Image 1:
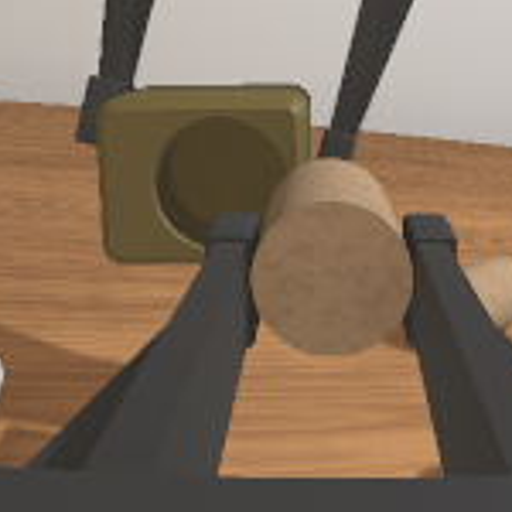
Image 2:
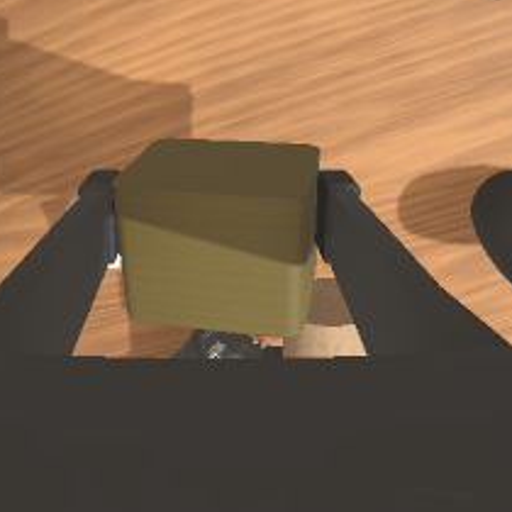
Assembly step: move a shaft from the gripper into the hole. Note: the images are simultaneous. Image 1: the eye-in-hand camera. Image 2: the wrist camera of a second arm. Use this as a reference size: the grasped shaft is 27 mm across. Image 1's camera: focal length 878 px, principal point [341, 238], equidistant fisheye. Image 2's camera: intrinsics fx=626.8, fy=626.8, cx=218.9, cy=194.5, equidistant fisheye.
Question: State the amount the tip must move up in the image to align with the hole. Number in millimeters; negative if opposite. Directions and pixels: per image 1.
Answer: 7

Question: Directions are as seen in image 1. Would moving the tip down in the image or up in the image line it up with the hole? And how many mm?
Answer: 7 mm up

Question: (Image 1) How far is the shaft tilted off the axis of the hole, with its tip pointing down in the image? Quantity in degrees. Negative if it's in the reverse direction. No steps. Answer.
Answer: 1

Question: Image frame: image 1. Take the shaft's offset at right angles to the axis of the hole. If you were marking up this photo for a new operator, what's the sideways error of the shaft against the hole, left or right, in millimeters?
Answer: Right, 25 mm

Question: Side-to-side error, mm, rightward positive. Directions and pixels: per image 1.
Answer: 25 mm
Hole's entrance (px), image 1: [219, 185]
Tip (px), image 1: [329, 219]
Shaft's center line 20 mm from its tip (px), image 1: [330, 240]
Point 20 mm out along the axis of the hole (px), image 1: [206, 204]
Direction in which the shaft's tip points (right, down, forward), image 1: [-0.02, -0.23, 0.97]
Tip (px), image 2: [329, 300]
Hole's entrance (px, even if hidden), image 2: [241, 297]
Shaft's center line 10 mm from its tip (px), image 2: [328, 329]
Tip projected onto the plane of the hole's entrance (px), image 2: [330, 292]
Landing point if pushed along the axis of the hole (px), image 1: [329, 216]
